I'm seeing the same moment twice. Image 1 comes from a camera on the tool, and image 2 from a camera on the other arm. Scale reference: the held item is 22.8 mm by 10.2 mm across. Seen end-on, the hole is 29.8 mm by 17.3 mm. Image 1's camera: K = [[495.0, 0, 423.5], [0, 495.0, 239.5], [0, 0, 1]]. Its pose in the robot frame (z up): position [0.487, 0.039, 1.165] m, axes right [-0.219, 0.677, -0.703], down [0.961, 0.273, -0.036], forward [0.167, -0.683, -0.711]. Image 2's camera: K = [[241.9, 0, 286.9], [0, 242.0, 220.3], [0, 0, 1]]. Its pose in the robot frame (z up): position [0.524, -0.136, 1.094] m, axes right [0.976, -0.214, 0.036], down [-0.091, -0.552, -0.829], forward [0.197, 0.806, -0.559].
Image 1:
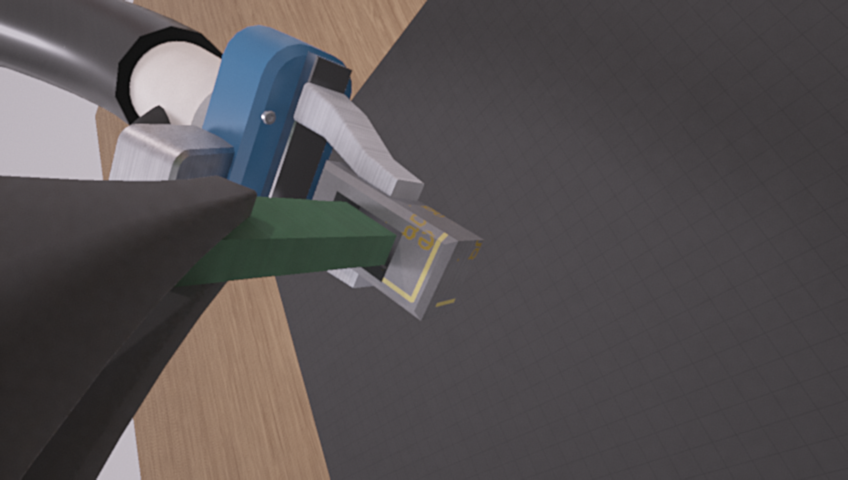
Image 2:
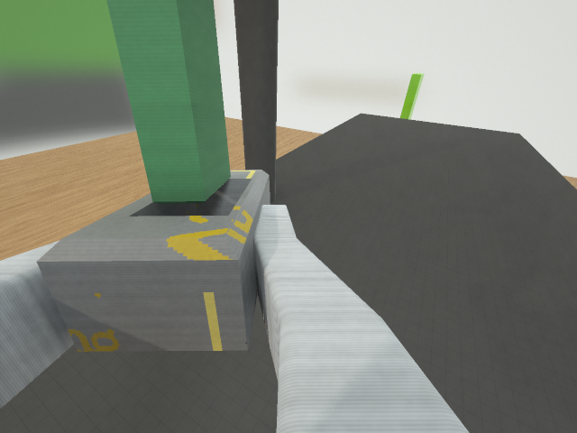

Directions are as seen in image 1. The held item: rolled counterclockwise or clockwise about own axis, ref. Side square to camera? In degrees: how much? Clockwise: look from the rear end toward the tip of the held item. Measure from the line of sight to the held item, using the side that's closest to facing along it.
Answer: clockwise, 29 degrees

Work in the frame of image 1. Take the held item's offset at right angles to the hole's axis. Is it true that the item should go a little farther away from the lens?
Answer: Yes

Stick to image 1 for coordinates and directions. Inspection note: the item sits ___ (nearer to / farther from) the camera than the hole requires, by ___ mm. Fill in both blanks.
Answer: Nearer to, 3.2 mm

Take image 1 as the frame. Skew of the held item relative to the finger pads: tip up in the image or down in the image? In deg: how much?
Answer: 0 degrees

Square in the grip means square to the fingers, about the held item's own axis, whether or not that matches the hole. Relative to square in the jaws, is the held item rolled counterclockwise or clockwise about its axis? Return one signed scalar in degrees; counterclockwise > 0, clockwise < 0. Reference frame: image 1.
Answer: 0

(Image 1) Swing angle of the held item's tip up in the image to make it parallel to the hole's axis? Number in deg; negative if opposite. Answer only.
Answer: 0

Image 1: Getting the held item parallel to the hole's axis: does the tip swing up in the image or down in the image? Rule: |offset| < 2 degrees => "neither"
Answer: neither

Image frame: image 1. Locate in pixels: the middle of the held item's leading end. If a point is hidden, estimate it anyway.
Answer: (366, 232)

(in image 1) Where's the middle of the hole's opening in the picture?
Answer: (358, 235)

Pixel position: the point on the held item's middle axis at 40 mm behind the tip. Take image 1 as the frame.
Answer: (262, 234)

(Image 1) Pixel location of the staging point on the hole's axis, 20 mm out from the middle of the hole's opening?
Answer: (312, 236)

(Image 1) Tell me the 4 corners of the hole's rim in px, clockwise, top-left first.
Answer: (336, 190), (402, 233), (381, 282), (319, 237)

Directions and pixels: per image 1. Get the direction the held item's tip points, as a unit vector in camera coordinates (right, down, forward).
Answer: [0.54, -0.02, 0.84]

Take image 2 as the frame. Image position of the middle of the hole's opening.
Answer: (205, 192)

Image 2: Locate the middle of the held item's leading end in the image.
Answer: (199, 189)

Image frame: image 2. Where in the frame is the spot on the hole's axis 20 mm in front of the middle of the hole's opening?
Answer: (192, 94)

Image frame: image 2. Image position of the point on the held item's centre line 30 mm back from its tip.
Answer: (176, 37)

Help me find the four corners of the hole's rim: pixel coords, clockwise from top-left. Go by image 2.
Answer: (128, 216), (192, 179), (252, 178), (228, 215)

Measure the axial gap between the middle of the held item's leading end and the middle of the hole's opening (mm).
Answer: 0.2 mm

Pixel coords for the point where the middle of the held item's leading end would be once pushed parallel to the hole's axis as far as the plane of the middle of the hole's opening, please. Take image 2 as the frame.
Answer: (199, 190)

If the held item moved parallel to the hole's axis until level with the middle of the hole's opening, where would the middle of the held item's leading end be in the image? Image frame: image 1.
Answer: (366, 232)
